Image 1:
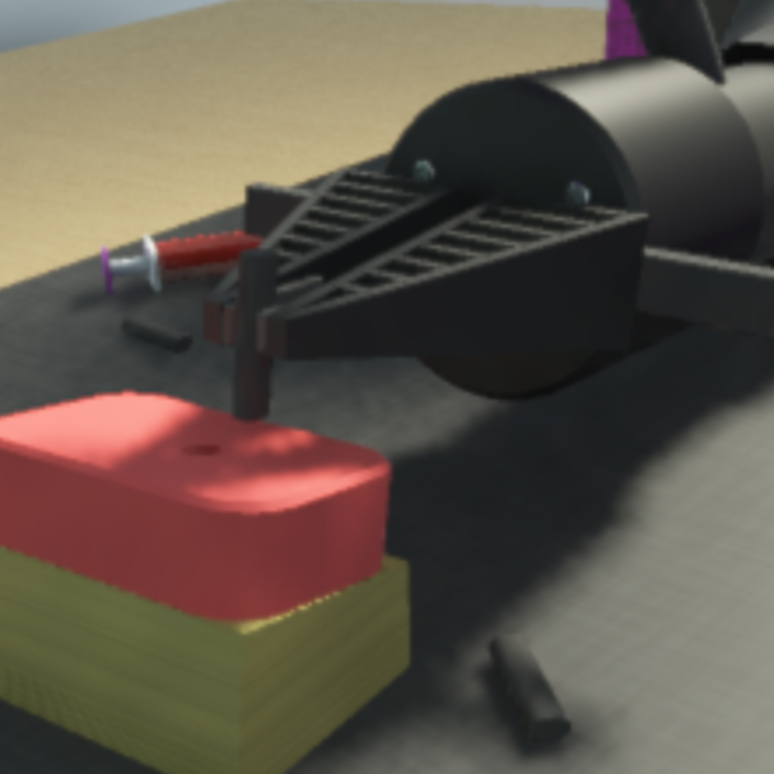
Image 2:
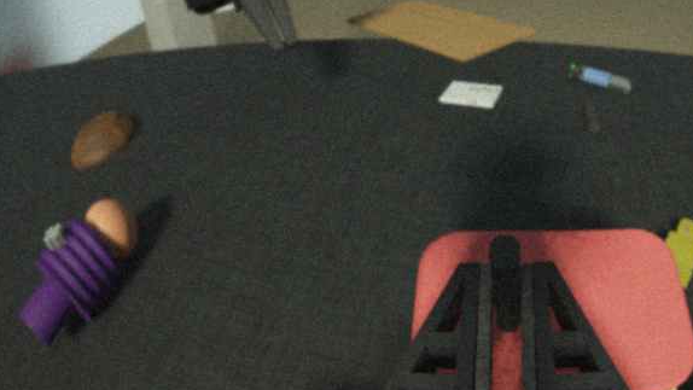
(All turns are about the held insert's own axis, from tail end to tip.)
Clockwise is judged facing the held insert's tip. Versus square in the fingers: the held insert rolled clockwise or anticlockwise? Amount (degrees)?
0°
